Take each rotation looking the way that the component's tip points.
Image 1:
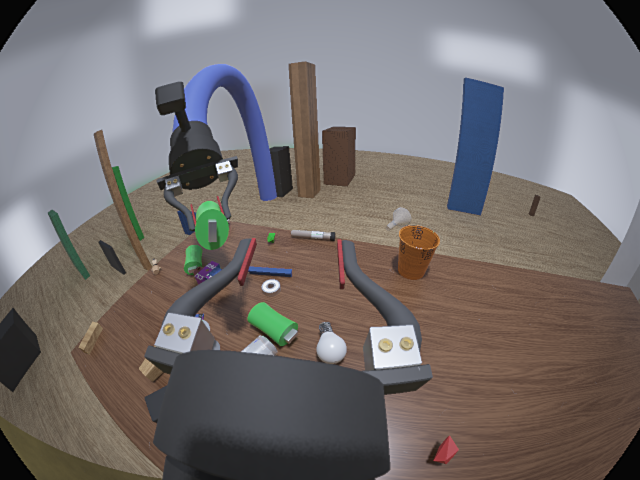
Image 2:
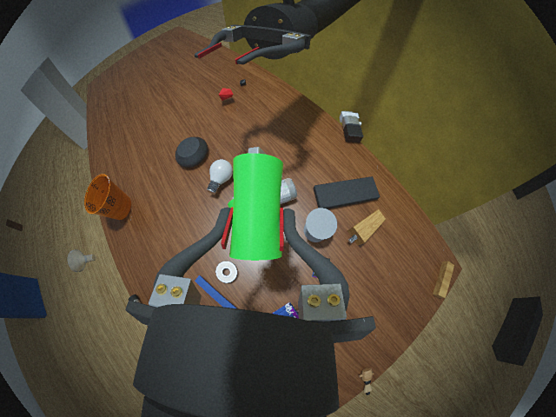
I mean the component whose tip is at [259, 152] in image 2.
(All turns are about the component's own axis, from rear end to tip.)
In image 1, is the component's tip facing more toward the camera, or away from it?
Toward
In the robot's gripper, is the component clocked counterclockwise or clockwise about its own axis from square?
Counterclockwise
